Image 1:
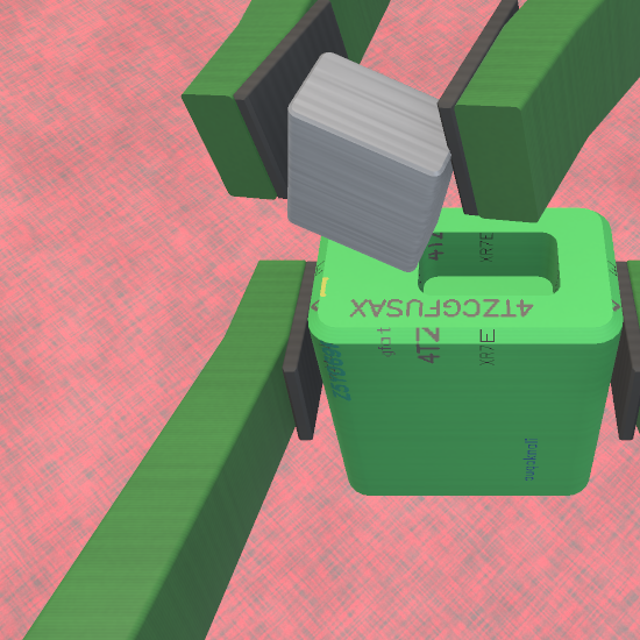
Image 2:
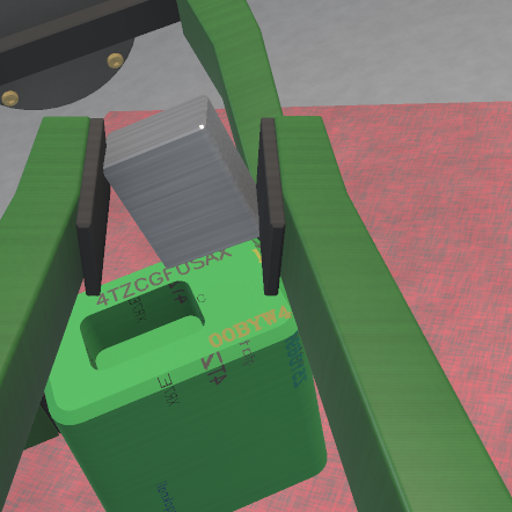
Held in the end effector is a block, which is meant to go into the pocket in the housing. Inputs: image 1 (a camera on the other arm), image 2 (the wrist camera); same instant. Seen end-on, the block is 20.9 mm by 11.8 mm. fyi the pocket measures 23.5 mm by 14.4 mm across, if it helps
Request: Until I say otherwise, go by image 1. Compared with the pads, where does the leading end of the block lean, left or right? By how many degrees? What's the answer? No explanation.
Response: Left, 26 degrees
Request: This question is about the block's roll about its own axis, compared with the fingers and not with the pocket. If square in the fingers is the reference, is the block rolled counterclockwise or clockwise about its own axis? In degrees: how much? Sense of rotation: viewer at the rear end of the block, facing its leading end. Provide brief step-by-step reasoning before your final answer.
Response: Across its leading end, its midline runs from (303, 193) to (424, 245)
Square in the fingers, that would run from (302, 195) to (425, 242)
So it's rolled about 3° clockwise
Answer: Clockwise, 3 degrees
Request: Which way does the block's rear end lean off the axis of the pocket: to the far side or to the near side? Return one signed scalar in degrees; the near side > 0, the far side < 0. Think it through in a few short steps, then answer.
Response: If it were straight, the block would be seen about 46° from end-on
It's seen about 33° from end-on
Its rear end leans 46 - 33 = 13° to the near side, so its leading end points to the far side
Answer: 13
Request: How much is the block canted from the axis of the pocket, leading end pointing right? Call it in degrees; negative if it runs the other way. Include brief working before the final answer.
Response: Leading end at (364, 219)
20 mm back along its center line: (376, 138)
If it were straight, that would be at (348, 112)
The difference has a component of 27.8 px right
At about 7.51 px/mm, that's 27.8 / 7.51 = 3.7 mm
Its rear end leans asin(3.7 / 20) = 11° that way, so its leading end points left
Answer: -11
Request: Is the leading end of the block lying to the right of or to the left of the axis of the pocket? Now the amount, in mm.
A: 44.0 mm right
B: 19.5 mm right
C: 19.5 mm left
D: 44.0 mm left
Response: C
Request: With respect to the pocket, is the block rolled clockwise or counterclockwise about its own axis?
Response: Clockwise
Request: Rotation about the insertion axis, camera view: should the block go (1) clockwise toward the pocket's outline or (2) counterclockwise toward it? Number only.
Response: 2
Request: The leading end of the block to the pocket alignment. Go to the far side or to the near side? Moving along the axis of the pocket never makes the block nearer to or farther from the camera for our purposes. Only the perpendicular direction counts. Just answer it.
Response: Far side
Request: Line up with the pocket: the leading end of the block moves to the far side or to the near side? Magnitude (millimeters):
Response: Far side, 1.1 mm
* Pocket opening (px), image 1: (488, 263)
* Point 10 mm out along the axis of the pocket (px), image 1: (489, 220)
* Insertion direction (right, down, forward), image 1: [0.00, 0.61, 0.79]
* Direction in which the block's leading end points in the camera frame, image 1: [-0.20, 0.41, 0.89]
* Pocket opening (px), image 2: (141, 323)
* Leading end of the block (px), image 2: (215, 234)
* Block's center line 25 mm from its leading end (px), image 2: (154, 132)
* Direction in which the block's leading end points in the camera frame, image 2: [0.44, 0.74, 0.50]
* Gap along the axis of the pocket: 12.9 mm
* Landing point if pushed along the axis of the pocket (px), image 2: (227, 278)
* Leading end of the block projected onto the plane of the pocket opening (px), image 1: (372, 275)
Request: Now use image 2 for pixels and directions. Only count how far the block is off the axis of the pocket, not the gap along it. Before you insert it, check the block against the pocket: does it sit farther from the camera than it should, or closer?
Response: Farther
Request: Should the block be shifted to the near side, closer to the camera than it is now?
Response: Yes
